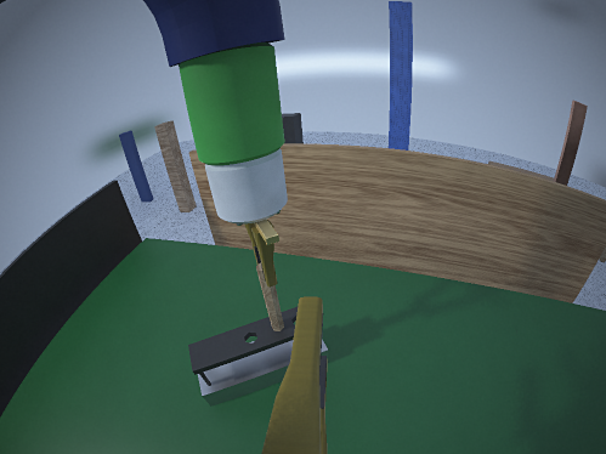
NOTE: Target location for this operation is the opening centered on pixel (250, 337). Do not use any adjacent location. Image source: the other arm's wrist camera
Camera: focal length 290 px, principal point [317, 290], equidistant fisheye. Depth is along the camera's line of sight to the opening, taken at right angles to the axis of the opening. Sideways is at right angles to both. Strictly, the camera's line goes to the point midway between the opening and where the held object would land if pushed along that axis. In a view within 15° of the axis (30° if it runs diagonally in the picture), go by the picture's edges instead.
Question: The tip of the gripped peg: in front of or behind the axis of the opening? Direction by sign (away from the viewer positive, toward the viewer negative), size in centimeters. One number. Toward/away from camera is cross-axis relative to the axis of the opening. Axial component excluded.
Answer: 0.30
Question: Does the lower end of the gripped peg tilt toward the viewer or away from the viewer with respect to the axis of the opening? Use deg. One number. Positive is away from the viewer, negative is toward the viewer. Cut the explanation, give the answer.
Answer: 2
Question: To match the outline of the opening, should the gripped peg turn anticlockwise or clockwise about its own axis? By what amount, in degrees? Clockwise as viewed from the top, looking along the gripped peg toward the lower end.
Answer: Can't tell exactly from this view: probably between 25° clockwise and 4° anticlockwise. I'd look again from closer, or from another side.
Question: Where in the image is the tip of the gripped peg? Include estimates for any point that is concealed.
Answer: [278, 326]
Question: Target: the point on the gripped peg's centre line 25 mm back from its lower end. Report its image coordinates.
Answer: [274, 312]
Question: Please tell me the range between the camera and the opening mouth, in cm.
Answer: 33.3 cm
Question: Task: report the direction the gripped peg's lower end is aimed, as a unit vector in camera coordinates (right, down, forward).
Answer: [0.05, 0.70, 0.71]
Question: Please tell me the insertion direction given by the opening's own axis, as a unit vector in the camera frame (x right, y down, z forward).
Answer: [0.06, 0.72, 0.69]
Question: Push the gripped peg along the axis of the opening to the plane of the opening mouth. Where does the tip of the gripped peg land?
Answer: [278, 326]
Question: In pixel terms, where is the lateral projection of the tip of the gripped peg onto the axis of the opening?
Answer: [250, 337]
